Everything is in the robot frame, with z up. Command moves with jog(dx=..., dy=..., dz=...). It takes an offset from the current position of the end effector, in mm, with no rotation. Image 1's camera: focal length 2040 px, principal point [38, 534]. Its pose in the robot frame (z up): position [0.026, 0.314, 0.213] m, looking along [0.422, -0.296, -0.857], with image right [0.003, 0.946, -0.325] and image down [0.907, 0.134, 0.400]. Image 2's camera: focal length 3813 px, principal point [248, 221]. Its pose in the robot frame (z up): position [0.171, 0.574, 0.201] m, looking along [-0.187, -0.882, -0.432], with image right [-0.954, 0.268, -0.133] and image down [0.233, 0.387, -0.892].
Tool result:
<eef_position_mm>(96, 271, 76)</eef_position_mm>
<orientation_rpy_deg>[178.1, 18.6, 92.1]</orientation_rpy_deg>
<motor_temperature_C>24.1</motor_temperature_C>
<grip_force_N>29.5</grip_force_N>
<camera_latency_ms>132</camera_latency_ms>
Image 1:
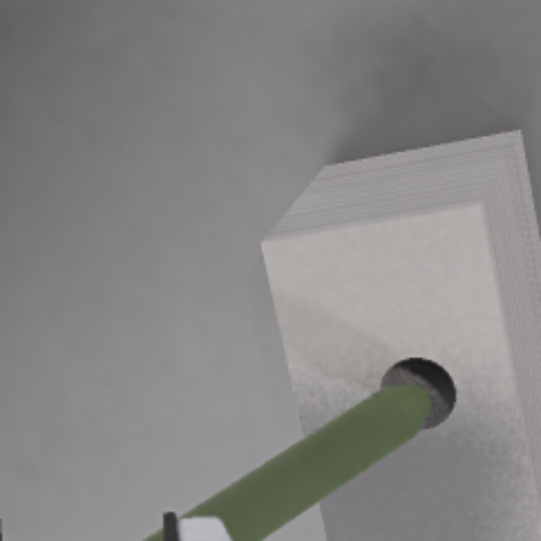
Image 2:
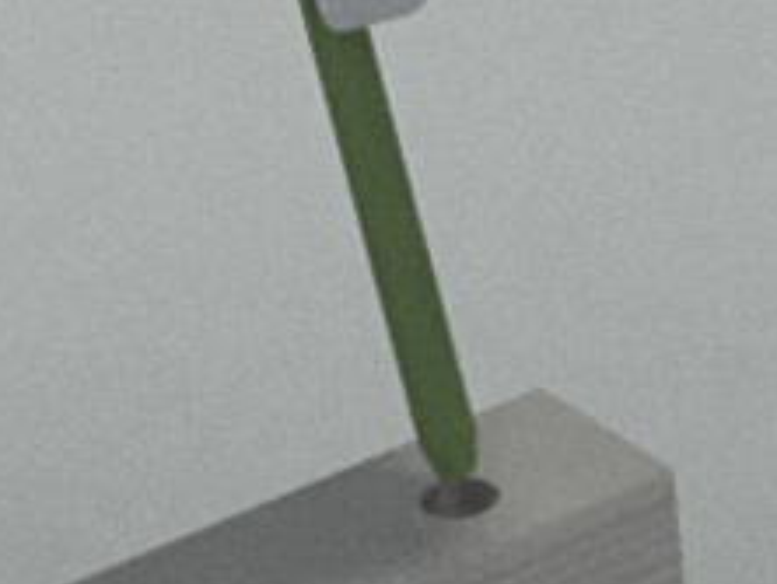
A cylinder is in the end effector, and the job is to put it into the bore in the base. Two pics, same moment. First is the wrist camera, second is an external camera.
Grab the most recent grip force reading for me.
29.5 N
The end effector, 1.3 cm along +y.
jog(dx=0, dy=13, dz=0)
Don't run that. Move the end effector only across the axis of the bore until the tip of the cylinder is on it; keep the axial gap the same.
jog(dx=0, dy=0, dz=0)
